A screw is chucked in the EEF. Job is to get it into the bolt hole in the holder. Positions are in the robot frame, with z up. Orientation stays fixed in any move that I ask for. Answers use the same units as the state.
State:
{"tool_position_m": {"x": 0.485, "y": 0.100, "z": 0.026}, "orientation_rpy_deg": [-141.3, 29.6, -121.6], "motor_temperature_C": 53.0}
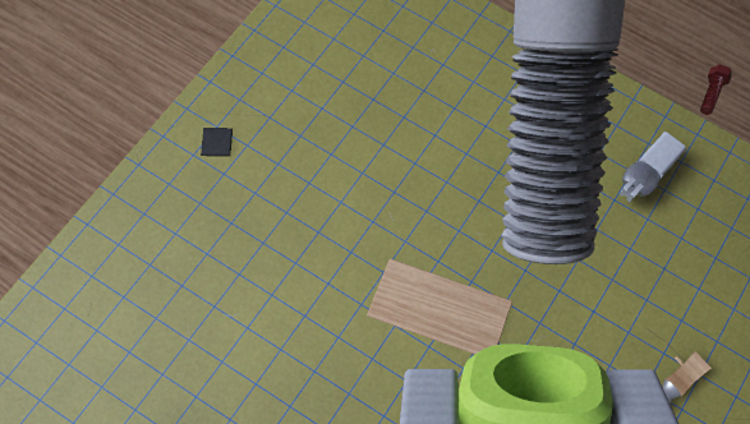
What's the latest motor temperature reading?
53.0 C
